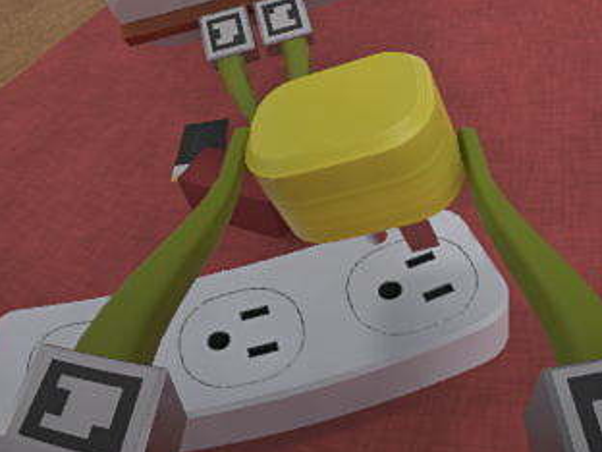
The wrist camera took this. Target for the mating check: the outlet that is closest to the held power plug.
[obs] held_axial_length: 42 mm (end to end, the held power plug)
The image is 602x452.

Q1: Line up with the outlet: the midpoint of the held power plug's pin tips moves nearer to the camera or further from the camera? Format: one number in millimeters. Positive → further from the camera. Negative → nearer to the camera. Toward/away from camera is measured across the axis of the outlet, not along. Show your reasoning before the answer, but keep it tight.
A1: Tip at [402, 232], outlet at [411, 282]
Gap along the axis ≈ 25.6 mm
Pushed straight in, it lands at [415, 292]
Its miss has a component of 10.3 px nearer to the camera
Scale that way ≈ 2.92 px/mm
Offset = 10.3 / 2.92 = 3.5 mm
Final answer: 3.5
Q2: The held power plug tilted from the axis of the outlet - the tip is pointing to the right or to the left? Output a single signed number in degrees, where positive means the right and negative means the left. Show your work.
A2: Tip at [402, 232]
30 mm back along its center line: [355, 147]
If it were straight, that would be at [382, 137]
The difference has a component of 29.0 px to the left
At about 4.98 px/mm, that's 29.0 / 4.98 = 5.8 mm
Its top leans asin(5.8 / 30) = 11° that way, so its tip points to the right
Final answer: 11
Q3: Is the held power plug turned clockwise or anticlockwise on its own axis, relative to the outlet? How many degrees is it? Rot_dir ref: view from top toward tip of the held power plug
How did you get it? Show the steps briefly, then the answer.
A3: Across its tip, its midline runs from [369, 240] to [436, 223]
Matched to the outlet, that would run from [371, 247] to [434, 215]
So it's rolled about 18° clockwise
Final answer: 18° clockwise
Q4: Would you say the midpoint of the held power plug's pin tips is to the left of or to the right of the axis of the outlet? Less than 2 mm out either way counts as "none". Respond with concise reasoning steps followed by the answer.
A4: Tip at [402, 232], outlet at [411, 282]
Gap along the axis ≈ 25.6 mm
Pushed straight in, it lands at [415, 292]
Its miss has a component of 2.2 px to the right
Scale that way ≈ 3.85 px/mm
Offset = 2.2 / 3.85 = 0.6 mm
Final answer: none
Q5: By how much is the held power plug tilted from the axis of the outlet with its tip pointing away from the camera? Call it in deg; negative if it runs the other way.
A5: 1
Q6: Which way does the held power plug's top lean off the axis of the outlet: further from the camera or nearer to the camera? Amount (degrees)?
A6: 1° nearer
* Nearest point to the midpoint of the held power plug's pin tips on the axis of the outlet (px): [398, 222]
